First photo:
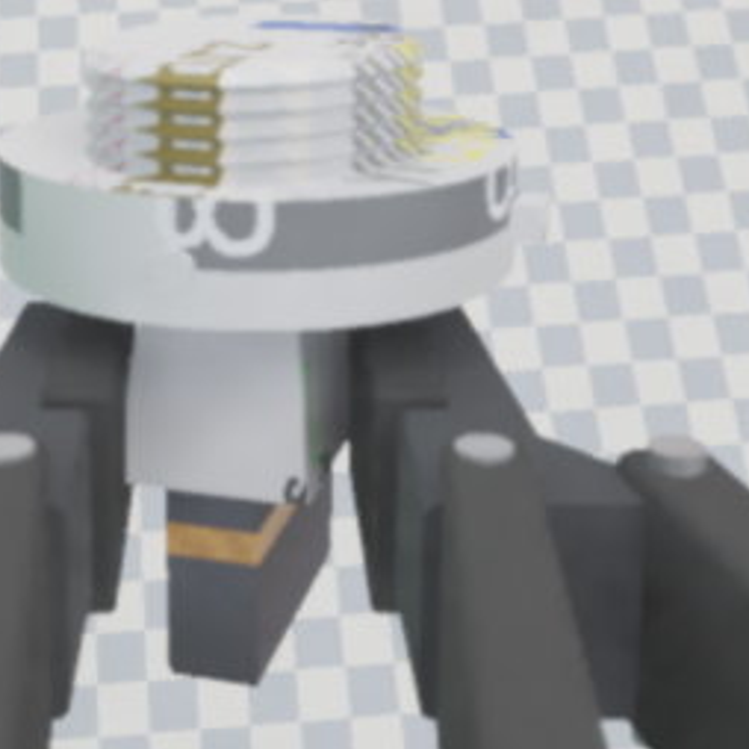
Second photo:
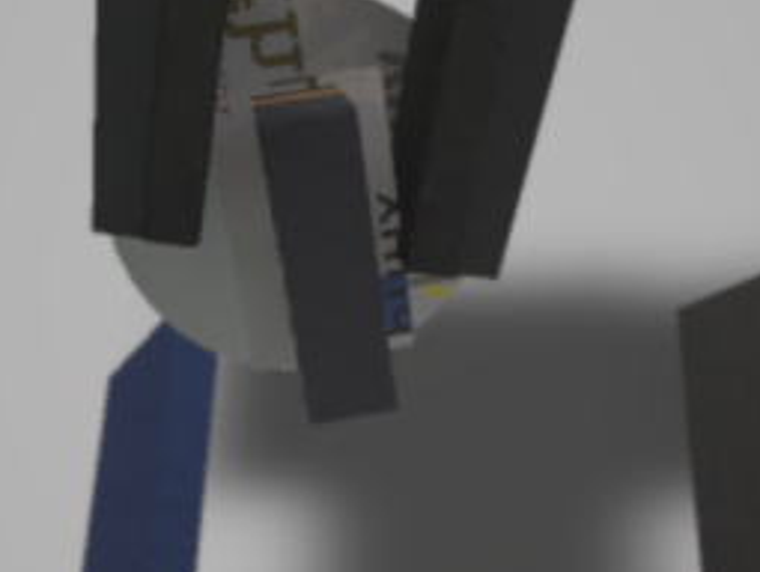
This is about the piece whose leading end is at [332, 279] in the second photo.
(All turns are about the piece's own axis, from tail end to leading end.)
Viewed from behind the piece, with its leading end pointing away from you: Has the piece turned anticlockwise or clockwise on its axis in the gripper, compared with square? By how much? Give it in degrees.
clockwise, 17°
